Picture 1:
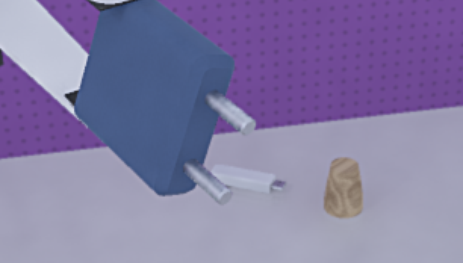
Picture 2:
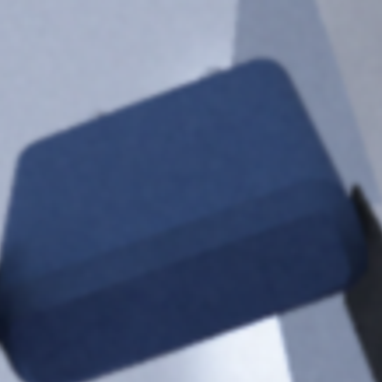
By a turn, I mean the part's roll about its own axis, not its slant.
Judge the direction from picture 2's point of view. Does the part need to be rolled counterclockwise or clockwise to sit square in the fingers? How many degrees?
Clockwise, 20 degrees
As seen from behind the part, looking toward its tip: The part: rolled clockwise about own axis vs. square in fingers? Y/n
No
